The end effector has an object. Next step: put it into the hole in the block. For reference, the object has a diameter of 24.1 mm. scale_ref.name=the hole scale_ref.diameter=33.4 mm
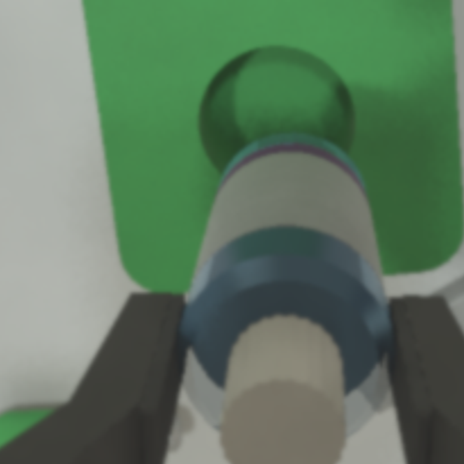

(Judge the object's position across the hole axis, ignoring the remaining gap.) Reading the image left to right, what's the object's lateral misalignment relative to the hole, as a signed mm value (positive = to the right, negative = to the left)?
+3.4 mm
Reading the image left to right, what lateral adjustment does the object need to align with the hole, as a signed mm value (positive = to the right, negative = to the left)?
-3.4 mm
